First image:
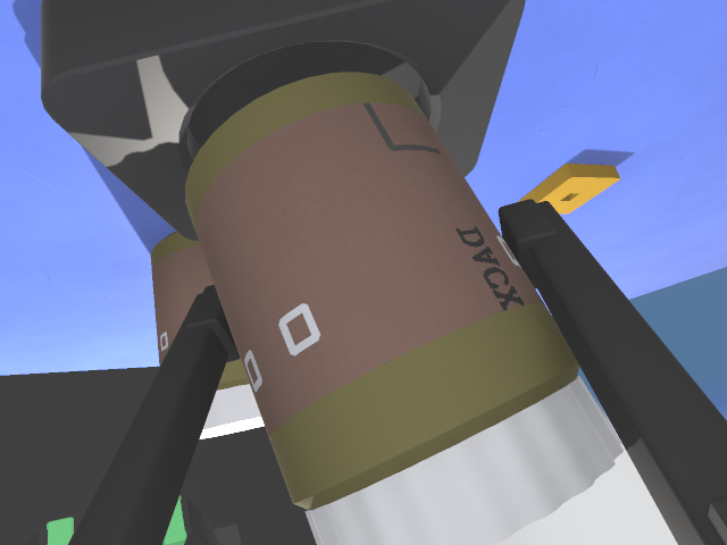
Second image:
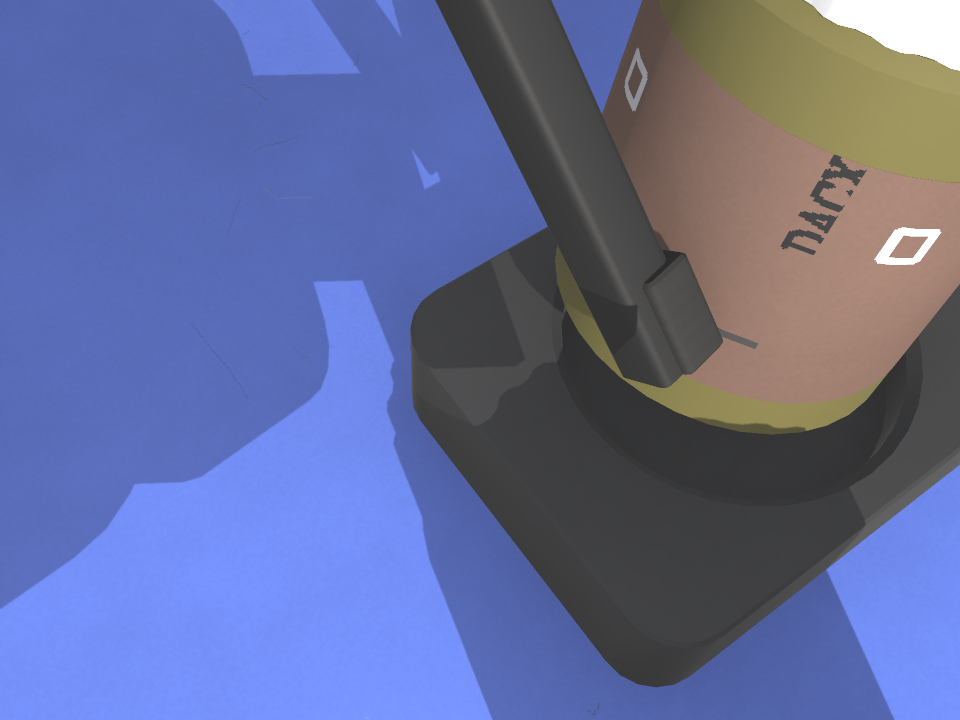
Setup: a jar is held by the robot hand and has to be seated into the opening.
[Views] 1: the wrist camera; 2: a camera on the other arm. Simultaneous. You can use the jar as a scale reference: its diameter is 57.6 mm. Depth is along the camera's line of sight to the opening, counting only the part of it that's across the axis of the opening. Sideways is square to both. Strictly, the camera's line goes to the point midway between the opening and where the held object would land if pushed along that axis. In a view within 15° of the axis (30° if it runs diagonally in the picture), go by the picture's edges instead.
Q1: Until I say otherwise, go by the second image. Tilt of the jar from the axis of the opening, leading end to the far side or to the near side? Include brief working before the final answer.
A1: Leading end at [718, 298]
50 mm back along its center line: [854, 51]
If it were straight, that would be at [810, 81]
The difference has a component of 50.6 px to the far side
At about 5.36 px/mm, that's 50.6 / 5.36 = 9.4 mm
Its rear end leans asin(9.4 / 50) = 11° that way, so its leading end points to the near side
Final answer: near side
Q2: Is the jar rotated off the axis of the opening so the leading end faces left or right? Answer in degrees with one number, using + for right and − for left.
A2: -4
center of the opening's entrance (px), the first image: [316, 146]
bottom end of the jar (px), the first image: [308, 168]
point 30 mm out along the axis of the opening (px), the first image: [341, 254]
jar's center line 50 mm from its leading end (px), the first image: [402, 360]
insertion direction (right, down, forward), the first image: [-0.23, -0.92, 0.33]
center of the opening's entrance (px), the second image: [736, 333]
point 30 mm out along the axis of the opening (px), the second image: [785, 228]
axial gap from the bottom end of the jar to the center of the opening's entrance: 8.3 mm
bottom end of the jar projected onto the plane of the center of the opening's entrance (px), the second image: [707, 324]
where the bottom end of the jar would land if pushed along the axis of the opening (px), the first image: [301, 139]
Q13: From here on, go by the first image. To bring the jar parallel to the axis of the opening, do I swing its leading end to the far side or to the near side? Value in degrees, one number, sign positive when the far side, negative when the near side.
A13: -2
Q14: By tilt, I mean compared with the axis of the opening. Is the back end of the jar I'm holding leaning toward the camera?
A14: Yes.
